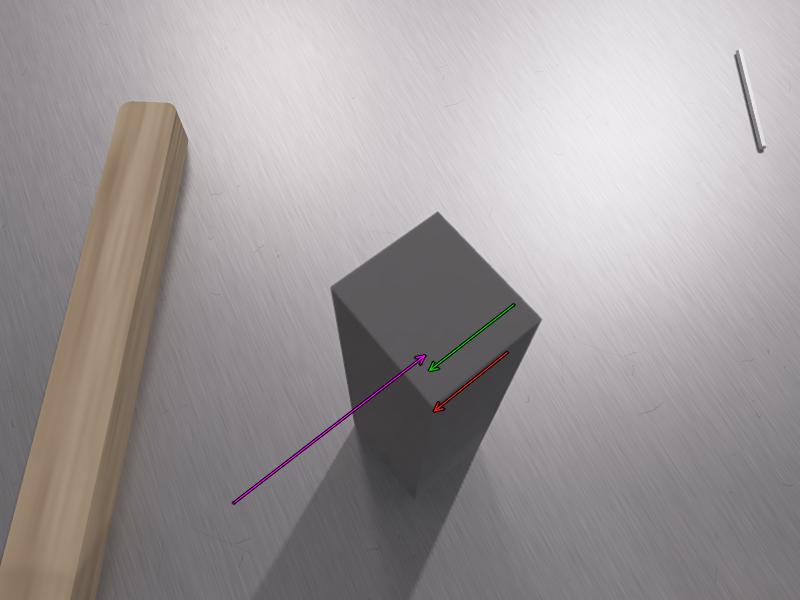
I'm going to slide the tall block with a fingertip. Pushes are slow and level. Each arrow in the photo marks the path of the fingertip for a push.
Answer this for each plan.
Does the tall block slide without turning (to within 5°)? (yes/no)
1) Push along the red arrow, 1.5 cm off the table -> yes
